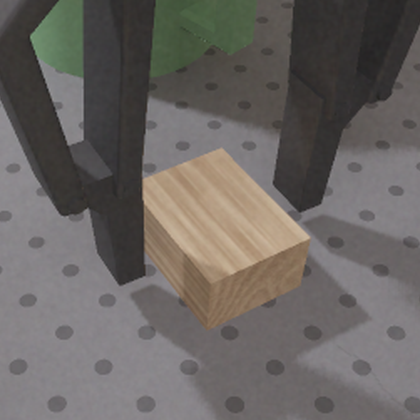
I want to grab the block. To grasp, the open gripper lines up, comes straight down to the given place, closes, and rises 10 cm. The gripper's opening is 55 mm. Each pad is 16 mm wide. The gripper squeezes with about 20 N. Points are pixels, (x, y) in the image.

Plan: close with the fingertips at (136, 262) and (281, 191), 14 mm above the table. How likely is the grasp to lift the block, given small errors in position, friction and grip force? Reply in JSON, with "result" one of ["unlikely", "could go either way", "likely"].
{"result": "likely"}
